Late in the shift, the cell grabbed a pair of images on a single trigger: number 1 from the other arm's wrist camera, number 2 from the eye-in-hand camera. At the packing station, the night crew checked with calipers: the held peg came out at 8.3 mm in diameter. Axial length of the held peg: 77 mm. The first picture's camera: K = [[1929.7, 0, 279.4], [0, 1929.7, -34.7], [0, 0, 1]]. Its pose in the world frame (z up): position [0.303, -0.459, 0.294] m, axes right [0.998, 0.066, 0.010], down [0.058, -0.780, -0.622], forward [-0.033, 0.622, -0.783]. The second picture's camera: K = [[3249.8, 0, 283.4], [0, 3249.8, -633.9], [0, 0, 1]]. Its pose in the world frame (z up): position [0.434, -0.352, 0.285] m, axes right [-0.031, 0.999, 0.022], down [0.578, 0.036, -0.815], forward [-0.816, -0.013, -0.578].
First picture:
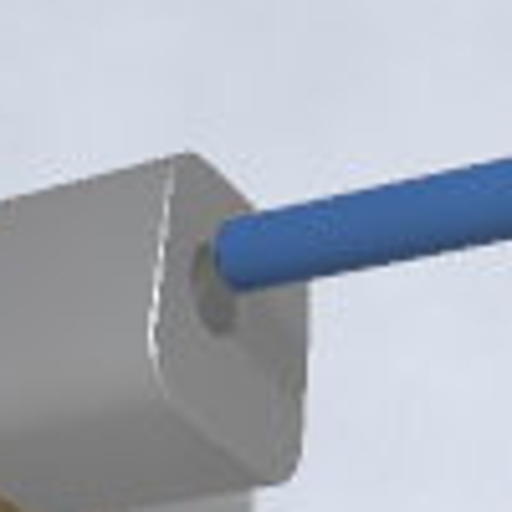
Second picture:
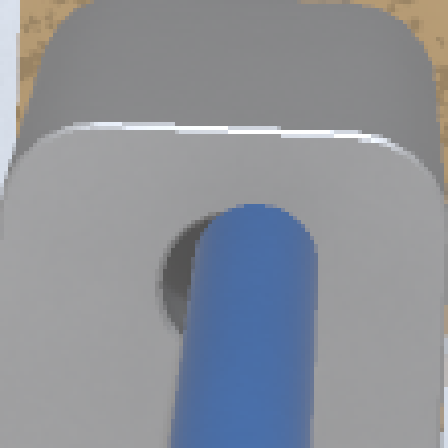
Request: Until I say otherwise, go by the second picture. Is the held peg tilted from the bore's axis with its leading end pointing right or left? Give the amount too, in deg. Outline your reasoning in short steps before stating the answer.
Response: Leading end at (256, 260)
20 mm back along its center line: (245, 386)
If it were straight, that would be at (248, 379)
The difference has a component of 2.4 px left
At about 16.56 px/mm, that's 2.4 / 16.56 = 0.1 mm
Its rear end leans asin(0.1 / 20) = 0° that way
Answer: 0°

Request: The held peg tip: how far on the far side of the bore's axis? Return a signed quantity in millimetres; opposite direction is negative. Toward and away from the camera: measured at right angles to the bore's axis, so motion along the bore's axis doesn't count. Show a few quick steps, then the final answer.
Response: The second picture: leading end at (256, 260), bore at (235, 288)
The first picture: leading end at (230, 257), bore at (217, 289)
Let g be the gap along the axis, d the offset away from the second picture's camera, and s the offset to the right in the second picture
s ≈ 1.2 mm
In the second picture it looks -1.9 mm out along the axis: 0.36 g + 0.93 d - 0.01 s = -1.9
In the first picture it looks 2.1 mm out along the axis: 0.87 g + 0.4 d + 0.29 s = 2.1
Solving: g = 3.6 mm, d = -3.4 mm
Answer: -3.4

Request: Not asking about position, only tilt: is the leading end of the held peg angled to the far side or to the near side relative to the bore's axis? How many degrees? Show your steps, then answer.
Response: If it were straight, the held peg would be seen about 20° from end-on
It's seen about 22° from end-on
Its rear end leans 22 - 20 = 2° to the far side, so its leading end points to the near side
Answer: 2° to the near side
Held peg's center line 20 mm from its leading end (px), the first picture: (397, 222)
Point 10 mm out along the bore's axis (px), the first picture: (296, 271)
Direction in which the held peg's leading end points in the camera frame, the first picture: [-0.88, 0.24, 0.41]
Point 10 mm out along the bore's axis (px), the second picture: (230, 345)
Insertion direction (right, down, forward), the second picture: [0.02, -0.09, 1.00]
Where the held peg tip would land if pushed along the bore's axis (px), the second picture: (257, 241)
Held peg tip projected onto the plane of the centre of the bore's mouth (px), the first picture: (202, 264)

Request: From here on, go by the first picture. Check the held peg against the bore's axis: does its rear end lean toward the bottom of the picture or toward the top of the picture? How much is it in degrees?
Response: 1° down

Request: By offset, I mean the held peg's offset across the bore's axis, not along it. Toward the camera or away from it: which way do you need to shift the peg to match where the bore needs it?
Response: Away

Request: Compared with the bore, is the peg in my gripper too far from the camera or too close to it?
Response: It's too close to the camera.
